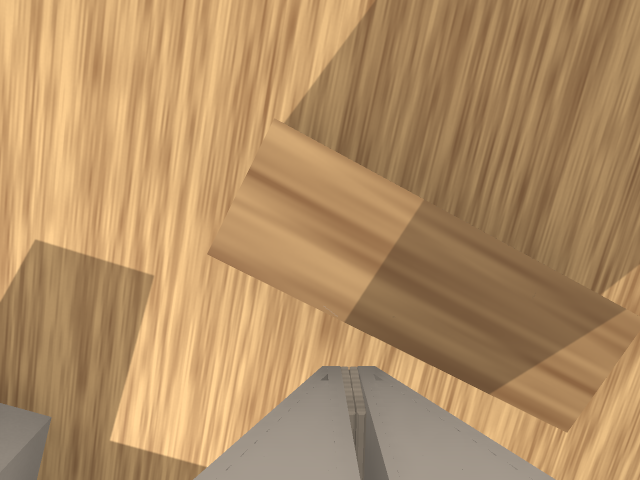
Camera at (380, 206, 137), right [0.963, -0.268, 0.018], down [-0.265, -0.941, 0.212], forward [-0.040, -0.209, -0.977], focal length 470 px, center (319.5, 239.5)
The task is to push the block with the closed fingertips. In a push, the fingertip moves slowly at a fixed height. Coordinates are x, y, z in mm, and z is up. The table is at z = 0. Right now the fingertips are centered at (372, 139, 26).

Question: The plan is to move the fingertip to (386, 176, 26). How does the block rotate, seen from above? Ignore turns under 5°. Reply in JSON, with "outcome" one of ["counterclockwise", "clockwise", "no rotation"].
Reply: {"outcome": "clockwise"}
